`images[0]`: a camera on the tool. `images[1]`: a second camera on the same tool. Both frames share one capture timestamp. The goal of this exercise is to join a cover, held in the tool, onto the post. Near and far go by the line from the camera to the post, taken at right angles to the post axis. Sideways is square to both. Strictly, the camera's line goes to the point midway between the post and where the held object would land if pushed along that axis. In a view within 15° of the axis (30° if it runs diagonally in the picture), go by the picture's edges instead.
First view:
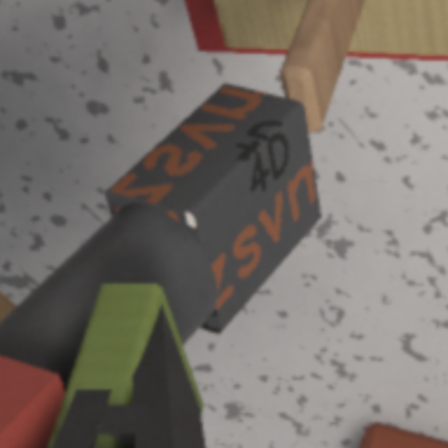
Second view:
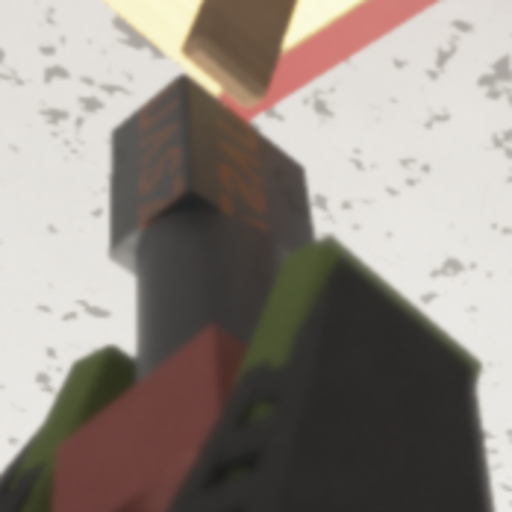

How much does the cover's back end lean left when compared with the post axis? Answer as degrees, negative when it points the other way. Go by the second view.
-11

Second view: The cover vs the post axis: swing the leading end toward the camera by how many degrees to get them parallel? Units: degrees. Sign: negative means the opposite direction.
13

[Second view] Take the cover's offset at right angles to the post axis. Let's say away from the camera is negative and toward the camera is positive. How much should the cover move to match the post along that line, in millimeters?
+1 mm

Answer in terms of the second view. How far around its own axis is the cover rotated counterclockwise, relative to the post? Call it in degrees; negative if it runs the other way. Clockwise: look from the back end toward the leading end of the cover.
-1

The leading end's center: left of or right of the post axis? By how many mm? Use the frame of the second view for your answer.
Right, 2 mm

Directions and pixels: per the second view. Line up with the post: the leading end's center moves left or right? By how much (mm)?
Left, 2 mm
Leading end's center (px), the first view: [274, 151]
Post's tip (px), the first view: [299, 105]
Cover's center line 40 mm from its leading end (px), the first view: [57, 375]
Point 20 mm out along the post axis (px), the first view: [259, 213]
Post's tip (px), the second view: [222, 78]
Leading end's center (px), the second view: [211, 151]
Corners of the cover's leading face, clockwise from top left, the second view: [106, 132], [183, 69], [308, 168], [236, 226]
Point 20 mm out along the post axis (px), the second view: [176, 195]
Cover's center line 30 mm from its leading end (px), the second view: [223, 321]
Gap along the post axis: 11 mm
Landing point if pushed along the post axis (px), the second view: [234, 88]
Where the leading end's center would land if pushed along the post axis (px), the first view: [296, 94]

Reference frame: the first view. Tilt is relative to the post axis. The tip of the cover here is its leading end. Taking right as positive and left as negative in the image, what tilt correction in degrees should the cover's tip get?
-17°

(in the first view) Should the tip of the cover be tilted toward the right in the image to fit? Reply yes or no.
no
